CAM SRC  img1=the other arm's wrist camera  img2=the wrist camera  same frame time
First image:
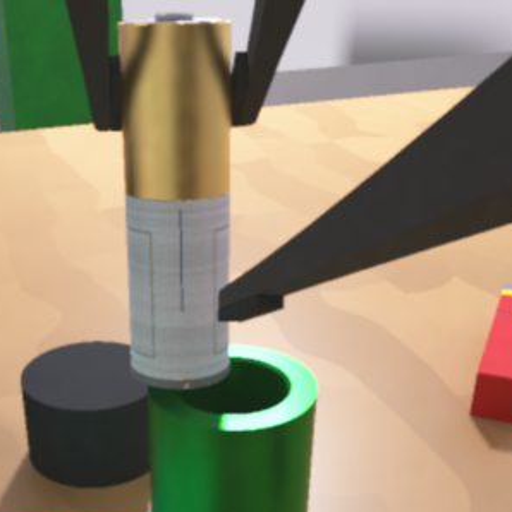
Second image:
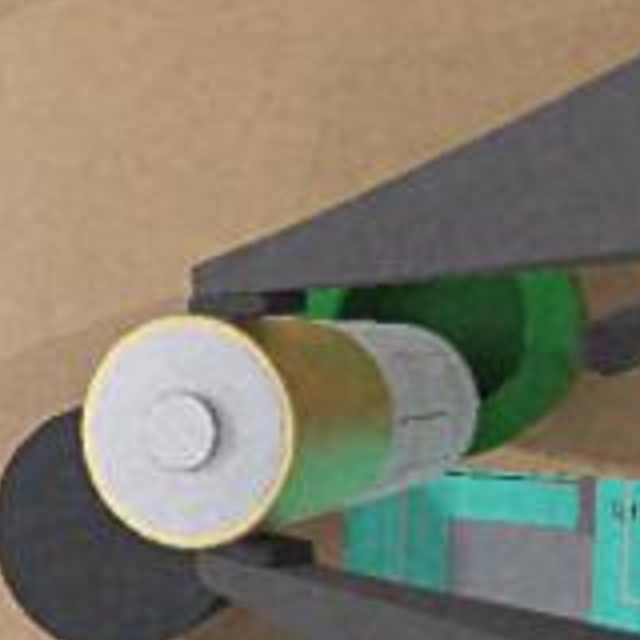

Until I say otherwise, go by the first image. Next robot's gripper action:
Tilt the held battery's tail end 7° towards the camera, pivoting on its tip. Move the held battery 11.1 mm right and 2.9 mm towards the camera. Then guide it straight in.
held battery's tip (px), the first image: [180, 371]
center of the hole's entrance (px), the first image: [232, 384]
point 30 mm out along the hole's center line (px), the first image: [235, 252]
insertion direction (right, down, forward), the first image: [0.01, 0.85, 0.52]
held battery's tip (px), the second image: [399, 405]
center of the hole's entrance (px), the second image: [431, 322]
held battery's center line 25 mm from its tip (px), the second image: [339, 412]
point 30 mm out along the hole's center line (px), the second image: [397, 319]
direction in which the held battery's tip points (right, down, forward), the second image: [0.43, 0.04, 0.90]
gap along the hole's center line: 1.4 mm
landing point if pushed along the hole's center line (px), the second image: [401, 404]
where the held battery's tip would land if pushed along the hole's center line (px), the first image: [180, 377]
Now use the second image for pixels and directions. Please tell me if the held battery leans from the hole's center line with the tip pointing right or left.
right
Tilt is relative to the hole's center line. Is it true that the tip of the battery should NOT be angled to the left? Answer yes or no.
no
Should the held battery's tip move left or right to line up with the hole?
right
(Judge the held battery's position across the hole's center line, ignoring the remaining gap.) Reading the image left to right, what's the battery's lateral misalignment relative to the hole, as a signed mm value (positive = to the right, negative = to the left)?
-4.0 mm
